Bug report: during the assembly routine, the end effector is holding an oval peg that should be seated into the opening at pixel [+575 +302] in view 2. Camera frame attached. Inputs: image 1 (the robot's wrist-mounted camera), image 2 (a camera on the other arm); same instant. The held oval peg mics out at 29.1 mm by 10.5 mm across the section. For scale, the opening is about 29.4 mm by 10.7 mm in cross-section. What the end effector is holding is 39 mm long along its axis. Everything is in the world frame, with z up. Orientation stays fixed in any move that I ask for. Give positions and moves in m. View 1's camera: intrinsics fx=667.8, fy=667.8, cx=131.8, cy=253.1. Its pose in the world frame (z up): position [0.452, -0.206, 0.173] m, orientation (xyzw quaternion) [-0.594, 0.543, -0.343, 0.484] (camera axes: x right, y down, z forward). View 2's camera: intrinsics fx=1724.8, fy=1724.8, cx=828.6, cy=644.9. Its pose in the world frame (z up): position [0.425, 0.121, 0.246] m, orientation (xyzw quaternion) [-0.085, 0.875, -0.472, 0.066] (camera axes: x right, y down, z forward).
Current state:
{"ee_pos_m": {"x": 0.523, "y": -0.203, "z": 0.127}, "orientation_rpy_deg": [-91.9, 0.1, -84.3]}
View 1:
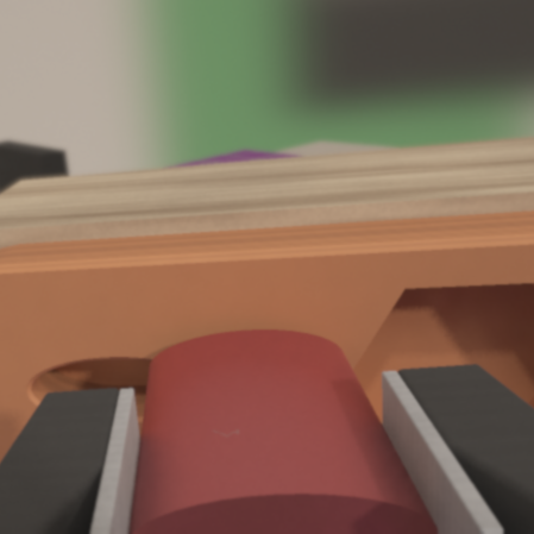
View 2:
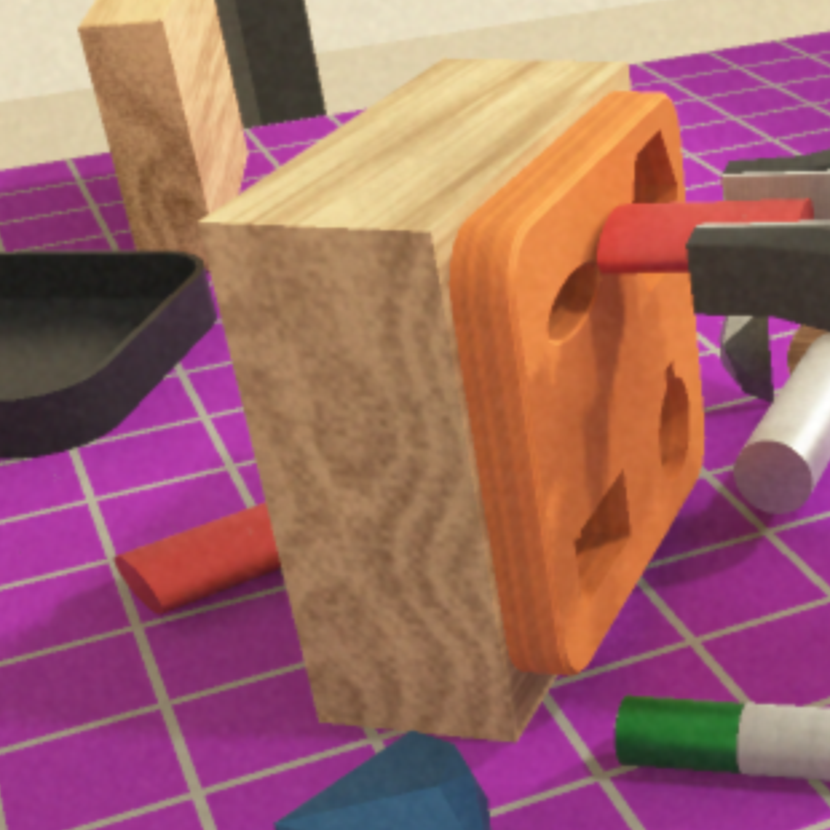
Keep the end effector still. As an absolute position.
{"x": 0.523, "y": -0.203, "z": 0.127}
